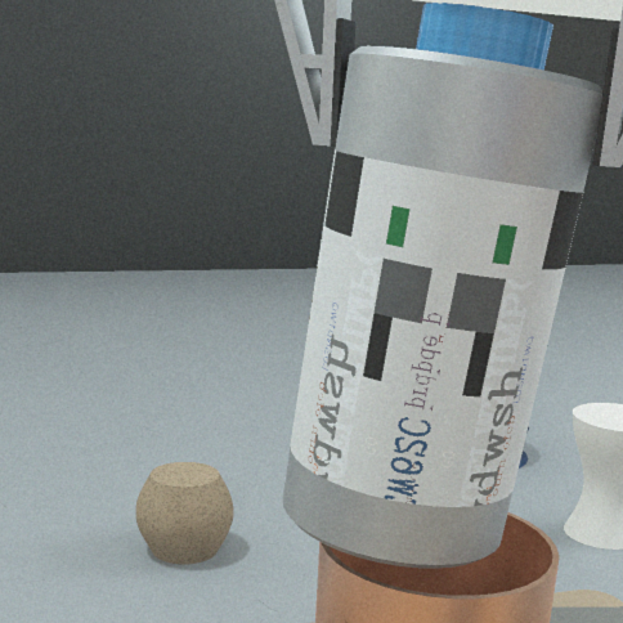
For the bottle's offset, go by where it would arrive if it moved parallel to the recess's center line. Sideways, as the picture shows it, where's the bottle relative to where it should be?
Too far left

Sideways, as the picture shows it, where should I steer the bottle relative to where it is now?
Further right

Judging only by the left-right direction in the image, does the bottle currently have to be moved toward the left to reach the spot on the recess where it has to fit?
No

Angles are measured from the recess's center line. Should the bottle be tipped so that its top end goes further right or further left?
left

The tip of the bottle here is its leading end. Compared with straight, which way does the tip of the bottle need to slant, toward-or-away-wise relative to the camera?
Away from the camera

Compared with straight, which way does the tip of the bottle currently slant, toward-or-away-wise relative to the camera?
Toward the camera
